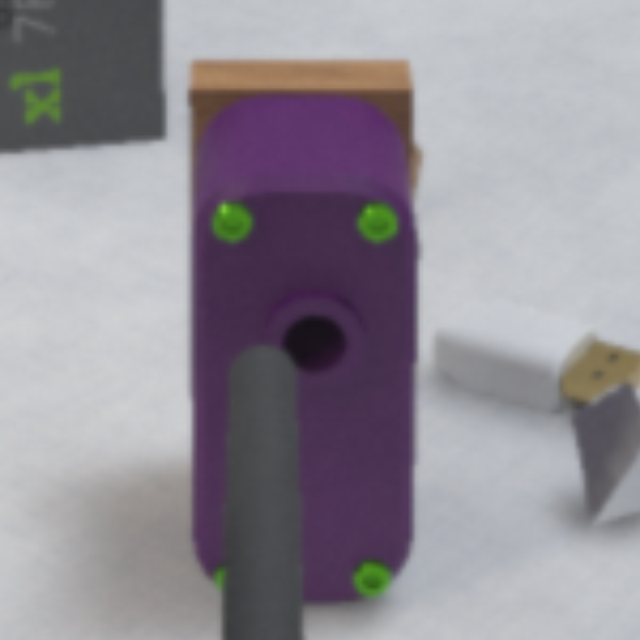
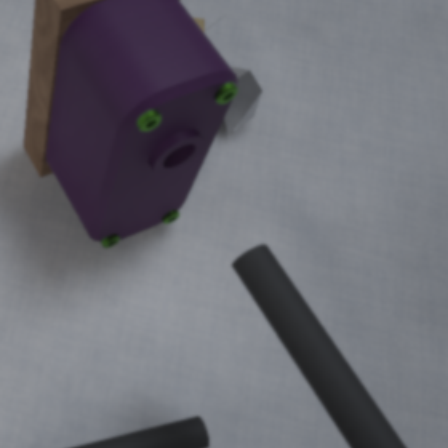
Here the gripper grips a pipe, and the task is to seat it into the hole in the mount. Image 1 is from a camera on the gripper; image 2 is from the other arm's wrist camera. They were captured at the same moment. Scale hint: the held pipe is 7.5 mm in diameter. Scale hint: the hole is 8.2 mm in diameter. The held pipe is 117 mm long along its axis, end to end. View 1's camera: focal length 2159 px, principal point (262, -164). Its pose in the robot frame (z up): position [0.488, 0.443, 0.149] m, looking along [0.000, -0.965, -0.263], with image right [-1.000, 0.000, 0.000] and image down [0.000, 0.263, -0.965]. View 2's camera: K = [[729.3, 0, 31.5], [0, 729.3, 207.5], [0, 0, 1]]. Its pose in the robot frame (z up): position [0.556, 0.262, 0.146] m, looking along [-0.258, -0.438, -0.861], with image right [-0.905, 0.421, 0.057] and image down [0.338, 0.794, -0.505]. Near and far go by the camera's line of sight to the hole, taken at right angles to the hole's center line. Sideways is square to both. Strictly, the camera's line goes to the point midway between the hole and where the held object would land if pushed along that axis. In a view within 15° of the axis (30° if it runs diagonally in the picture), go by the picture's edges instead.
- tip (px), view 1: (262, 375)
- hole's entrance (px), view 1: (314, 343)
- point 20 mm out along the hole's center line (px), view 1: (318, 427)
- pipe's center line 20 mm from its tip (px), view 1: (262, 474)
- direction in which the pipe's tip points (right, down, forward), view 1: [0.00, -0.26, 0.96]
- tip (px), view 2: (249, 255)
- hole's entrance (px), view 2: (179, 156)
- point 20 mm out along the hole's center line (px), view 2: (228, 229)
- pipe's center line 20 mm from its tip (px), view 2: (313, 351)
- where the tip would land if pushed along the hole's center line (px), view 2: (165, 131)
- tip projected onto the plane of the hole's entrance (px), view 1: (262, 252)
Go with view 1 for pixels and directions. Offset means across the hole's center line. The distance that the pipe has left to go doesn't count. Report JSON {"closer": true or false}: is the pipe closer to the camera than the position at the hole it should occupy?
{"closer": true}
